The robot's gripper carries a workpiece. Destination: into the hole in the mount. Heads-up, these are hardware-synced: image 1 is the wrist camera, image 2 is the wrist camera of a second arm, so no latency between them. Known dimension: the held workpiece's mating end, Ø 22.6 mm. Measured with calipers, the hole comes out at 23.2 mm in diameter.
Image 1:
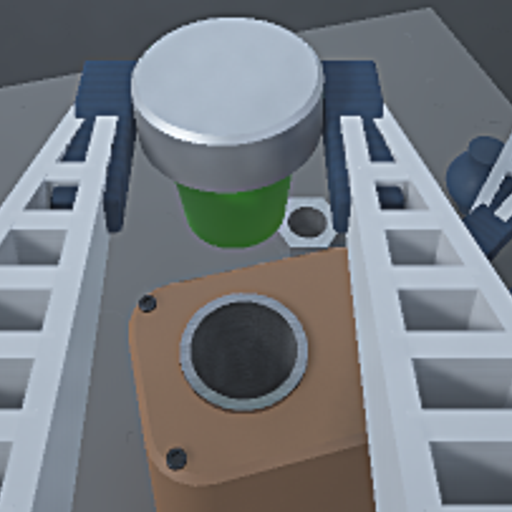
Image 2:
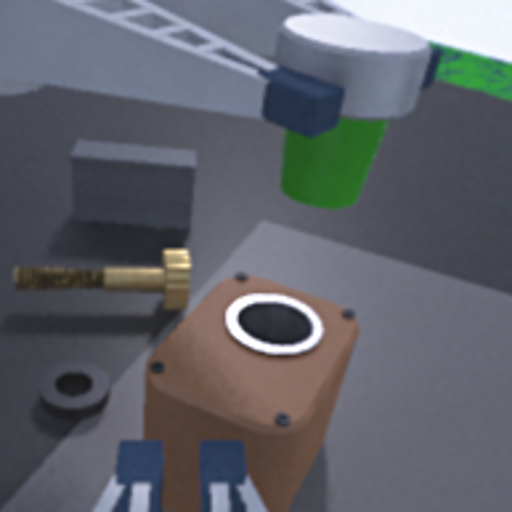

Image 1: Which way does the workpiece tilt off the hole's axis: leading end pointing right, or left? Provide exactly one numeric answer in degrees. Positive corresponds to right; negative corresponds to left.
1.4
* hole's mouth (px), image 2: [274, 322]
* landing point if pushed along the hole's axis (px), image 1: [238, 331]
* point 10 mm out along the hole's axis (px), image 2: [280, 292]
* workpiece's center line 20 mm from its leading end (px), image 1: [230, 132]
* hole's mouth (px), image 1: [243, 347]
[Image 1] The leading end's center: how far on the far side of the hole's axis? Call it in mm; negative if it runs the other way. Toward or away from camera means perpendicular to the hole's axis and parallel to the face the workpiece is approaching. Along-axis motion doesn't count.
4.0
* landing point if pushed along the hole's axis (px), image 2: [287, 327]
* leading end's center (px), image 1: [235, 207]
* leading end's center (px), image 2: [318, 191]
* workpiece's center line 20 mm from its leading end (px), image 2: [339, 103]
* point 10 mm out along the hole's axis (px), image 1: [243, 320]
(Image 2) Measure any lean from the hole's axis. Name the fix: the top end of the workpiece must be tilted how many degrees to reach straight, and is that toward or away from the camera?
1.5 degrees toward the camera
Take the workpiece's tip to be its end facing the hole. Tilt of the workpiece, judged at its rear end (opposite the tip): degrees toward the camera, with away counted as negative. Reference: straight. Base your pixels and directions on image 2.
-1.5°
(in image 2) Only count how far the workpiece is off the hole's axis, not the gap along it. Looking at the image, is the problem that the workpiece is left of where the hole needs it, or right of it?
It's right of it.
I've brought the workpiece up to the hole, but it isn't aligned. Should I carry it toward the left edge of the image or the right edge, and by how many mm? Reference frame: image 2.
The left edge, 4.0 mm
